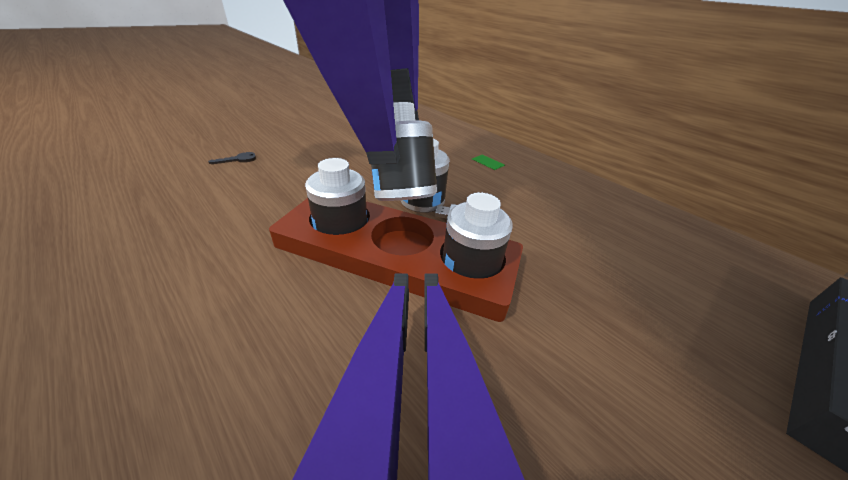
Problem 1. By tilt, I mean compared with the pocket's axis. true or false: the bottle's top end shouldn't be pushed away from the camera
true

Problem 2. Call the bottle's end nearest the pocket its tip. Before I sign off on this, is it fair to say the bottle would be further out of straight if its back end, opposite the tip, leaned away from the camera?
Yes

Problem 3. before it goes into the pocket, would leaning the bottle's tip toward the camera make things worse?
yes

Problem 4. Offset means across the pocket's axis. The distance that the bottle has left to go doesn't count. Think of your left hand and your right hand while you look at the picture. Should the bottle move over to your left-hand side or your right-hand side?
It should move over to the left-hand side.

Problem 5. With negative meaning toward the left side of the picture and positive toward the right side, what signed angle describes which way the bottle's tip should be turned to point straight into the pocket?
-7°

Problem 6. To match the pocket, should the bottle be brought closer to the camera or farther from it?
Farther

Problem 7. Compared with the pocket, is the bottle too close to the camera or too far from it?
Too close

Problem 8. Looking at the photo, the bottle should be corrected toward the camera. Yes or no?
No
